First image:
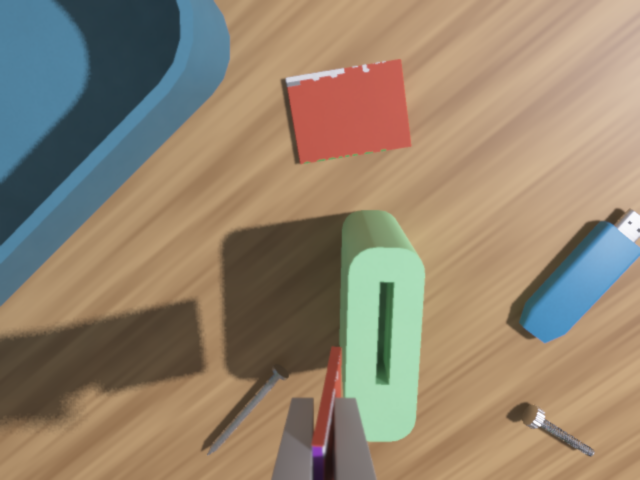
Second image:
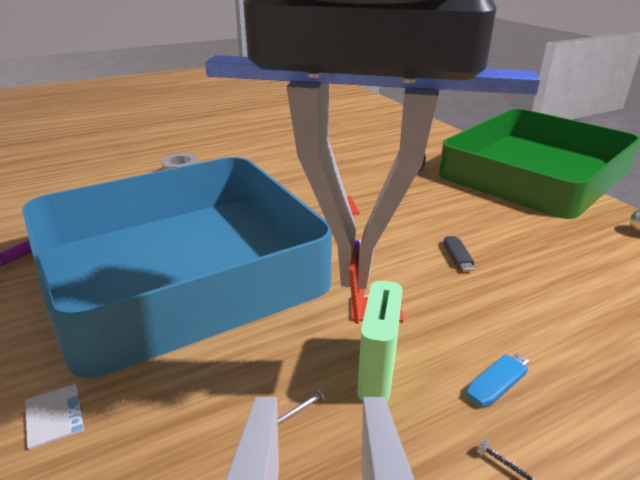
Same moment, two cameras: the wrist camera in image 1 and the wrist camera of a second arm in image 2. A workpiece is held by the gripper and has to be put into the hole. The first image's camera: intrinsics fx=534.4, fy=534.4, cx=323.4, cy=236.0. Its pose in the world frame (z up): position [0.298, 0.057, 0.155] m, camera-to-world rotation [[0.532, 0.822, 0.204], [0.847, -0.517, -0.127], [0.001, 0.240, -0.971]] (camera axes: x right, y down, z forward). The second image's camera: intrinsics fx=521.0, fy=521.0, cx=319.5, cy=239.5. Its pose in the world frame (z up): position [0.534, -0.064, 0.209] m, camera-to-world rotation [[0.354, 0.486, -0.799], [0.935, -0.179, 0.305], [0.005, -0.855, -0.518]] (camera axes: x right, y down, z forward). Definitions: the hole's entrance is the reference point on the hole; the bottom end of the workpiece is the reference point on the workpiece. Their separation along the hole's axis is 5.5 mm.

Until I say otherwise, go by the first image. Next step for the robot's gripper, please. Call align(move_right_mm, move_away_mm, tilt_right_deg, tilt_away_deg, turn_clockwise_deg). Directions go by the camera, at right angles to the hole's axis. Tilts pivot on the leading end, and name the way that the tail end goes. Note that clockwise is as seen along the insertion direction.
align(12.6, -10.2, 7, -3, 1)
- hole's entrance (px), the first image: x=384, y=334
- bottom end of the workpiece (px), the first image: x=336, y=394
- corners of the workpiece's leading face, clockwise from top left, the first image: x=331, y=346, x=341, y=346, x=340, y=440, x=331, y=439
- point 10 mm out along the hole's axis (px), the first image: x=390, y=354
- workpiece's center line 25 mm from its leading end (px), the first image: x=323, y=476
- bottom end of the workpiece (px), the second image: x=360, y=307
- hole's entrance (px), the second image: x=384, y=304
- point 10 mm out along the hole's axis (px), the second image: x=385, y=288
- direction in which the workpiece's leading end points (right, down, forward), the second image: [0.12, 0.83, 0.55]
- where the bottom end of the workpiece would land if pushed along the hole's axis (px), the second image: x=359, y=315
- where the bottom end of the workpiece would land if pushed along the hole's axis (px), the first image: x=335, y=382
